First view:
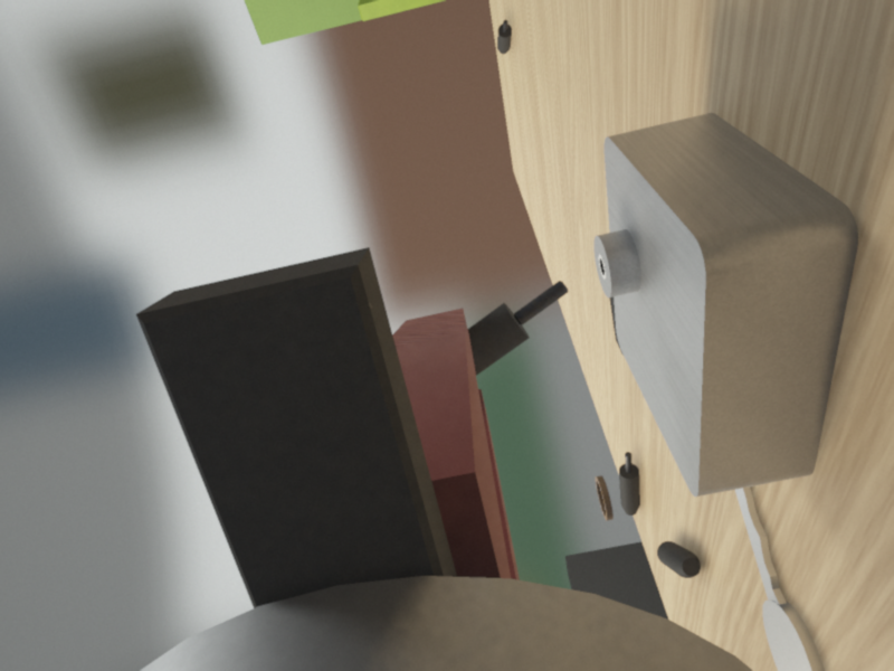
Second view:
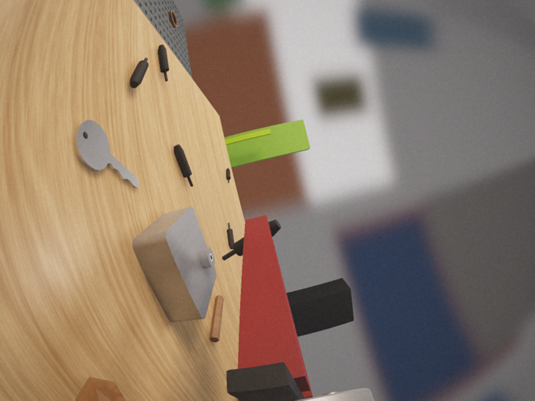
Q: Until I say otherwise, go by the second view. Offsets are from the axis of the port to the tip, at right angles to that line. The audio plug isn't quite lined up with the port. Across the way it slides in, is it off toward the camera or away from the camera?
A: toward

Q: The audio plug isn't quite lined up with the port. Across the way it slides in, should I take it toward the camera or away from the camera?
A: away

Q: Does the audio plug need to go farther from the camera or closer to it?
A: Farther from the camera, by 5 mm.

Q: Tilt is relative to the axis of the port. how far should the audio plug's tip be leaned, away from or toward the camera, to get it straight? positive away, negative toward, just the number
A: -18°

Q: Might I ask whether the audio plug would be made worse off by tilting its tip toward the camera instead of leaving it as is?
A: No

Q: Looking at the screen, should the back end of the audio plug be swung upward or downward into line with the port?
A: downward

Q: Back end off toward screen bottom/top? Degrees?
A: Toward screen top, 17°

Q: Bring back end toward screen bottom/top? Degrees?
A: Toward screen bottom, 17°

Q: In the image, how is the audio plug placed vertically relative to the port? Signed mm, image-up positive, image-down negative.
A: -3 mm
